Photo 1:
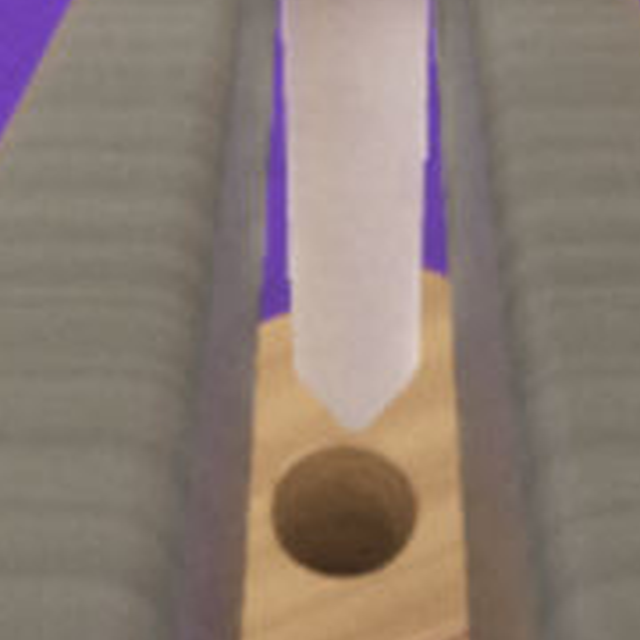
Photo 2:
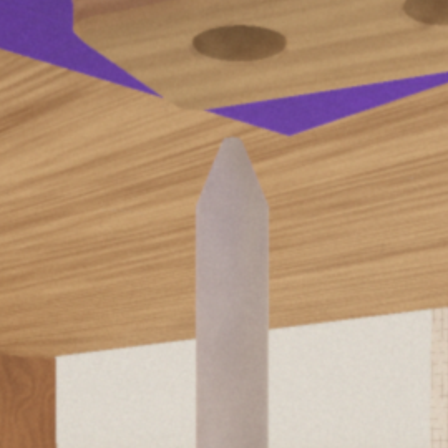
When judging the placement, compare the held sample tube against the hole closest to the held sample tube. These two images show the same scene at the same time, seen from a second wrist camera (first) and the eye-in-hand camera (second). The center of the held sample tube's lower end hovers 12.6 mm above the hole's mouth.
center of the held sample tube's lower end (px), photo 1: (355, 417)
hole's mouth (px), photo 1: (343, 506)
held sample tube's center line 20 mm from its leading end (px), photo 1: (355, 275)
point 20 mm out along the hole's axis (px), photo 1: (343, 375)
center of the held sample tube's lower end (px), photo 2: (232, 140)
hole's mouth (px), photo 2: (239, 46)
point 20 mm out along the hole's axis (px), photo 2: (239, 191)
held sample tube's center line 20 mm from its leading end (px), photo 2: (232, 282)
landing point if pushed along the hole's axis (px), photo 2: (232, 49)
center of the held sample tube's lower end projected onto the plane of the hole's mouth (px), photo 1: (355, 498)
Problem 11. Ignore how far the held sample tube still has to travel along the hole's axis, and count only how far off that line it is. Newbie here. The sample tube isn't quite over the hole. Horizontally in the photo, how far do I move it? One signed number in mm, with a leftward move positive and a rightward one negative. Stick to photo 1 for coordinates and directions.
+1.0 mm
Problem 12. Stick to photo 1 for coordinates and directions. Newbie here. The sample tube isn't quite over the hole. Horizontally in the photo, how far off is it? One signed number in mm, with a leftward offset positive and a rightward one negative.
-1.0 mm
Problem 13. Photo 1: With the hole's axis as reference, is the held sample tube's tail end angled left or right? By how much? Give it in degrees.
0 deg
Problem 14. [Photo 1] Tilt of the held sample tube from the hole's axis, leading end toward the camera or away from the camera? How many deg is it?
0 deg
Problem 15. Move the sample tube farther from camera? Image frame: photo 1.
No
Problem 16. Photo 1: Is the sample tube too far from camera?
Yes
